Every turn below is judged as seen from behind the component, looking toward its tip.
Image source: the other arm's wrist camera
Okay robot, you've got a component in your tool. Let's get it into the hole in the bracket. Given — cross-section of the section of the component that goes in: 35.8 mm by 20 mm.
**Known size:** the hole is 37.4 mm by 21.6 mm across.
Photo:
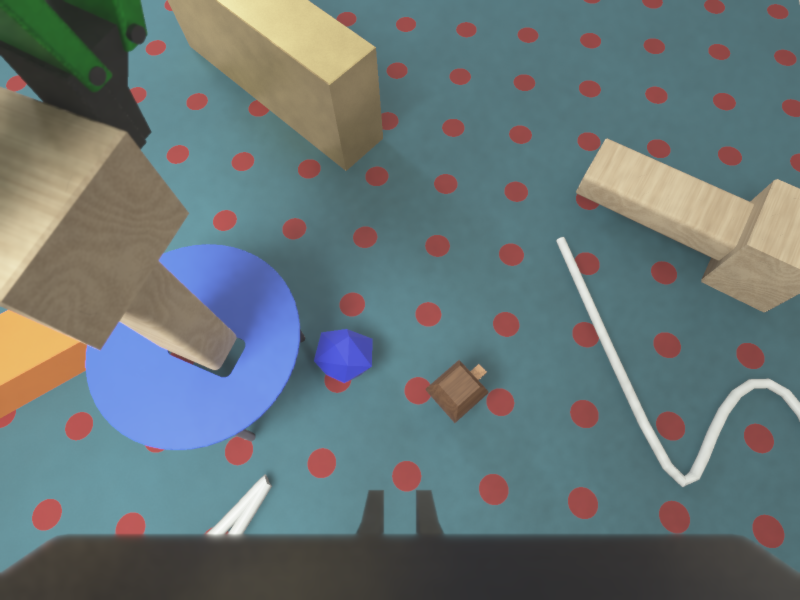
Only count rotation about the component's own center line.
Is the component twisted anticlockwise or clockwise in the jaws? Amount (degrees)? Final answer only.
7° anticlockwise
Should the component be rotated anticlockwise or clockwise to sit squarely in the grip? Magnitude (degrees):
7° clockwise
